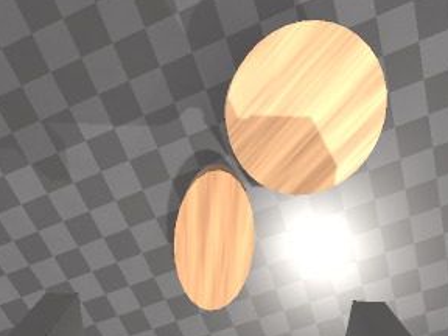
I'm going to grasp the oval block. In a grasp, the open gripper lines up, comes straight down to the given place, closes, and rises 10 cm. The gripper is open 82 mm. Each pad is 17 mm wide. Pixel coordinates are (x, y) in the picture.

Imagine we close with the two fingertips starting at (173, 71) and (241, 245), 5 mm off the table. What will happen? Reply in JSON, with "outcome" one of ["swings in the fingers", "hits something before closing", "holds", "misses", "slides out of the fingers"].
{"outcome": "hits something before closing"}
